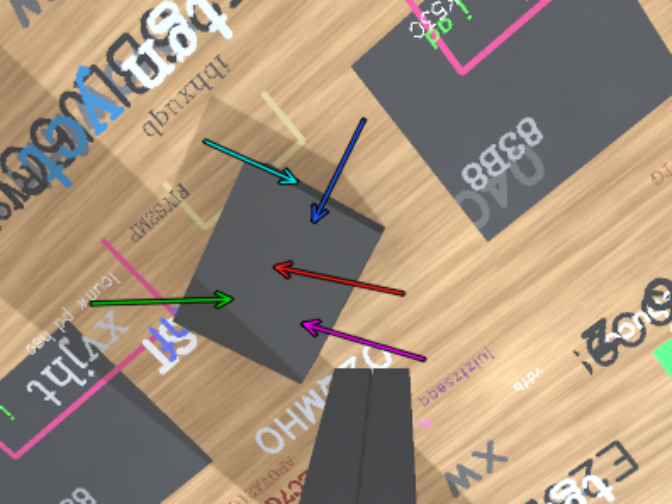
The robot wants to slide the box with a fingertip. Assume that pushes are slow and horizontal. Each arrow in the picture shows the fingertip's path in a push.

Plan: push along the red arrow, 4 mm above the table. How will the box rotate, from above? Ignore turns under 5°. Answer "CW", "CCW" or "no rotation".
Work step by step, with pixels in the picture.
The push goes from (402, 293) to (275, 267).
In the picture, it goes mostly left.
The center of mass is at (284, 271). Projected to the push's height, it's at (291, 267).
The push's line passes through the center of mass.
Pushing left, through the center of mass, slides it with almost no turn.
Answer: no rotation
